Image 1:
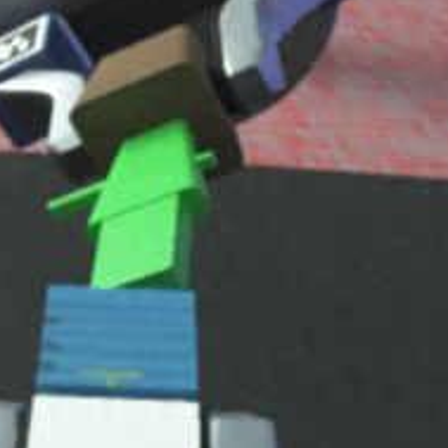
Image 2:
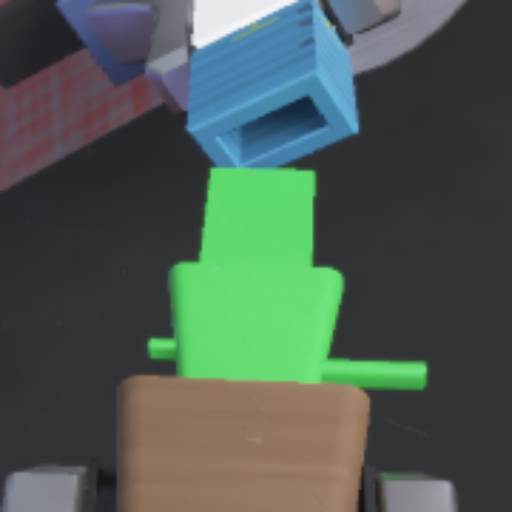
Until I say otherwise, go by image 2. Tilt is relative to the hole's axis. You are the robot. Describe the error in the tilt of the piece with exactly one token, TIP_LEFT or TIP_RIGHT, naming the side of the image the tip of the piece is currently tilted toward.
TIP_RIGHT
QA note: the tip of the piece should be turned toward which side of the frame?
Left
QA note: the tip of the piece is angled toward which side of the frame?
Right
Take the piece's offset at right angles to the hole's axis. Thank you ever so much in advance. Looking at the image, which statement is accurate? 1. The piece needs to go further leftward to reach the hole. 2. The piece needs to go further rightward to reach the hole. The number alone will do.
2
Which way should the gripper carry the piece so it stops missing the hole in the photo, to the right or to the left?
It should carry it to the right.
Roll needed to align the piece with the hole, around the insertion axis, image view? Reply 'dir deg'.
ccw 30
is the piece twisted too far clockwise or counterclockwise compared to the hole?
clockwise
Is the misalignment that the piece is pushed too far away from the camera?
Yes
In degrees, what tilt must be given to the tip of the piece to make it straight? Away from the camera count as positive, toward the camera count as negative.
+2°
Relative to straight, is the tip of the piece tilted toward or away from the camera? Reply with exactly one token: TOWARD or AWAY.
TOWARD
